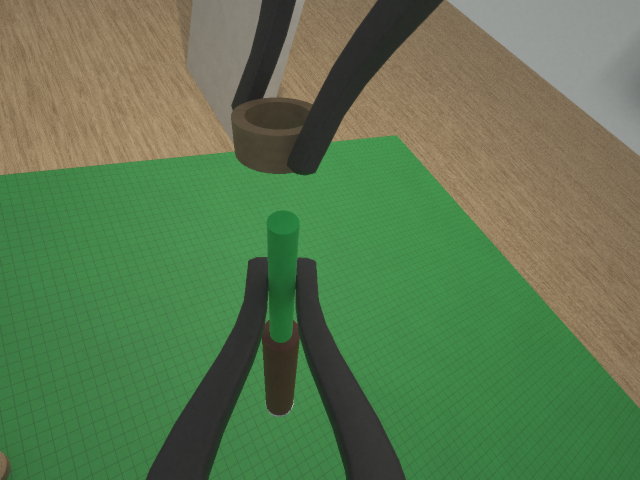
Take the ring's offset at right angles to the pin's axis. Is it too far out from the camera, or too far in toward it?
Too far out from the camera, 26.4 mm.

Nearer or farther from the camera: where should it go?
nearer

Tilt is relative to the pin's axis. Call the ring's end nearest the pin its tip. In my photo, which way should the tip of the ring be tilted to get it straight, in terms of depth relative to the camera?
Away from the camera

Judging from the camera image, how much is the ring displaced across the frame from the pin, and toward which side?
1.3 mm toward the left

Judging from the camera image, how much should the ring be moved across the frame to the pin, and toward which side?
1.3 mm toward the right

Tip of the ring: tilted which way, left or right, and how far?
2° to the right

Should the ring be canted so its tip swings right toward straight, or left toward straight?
Left
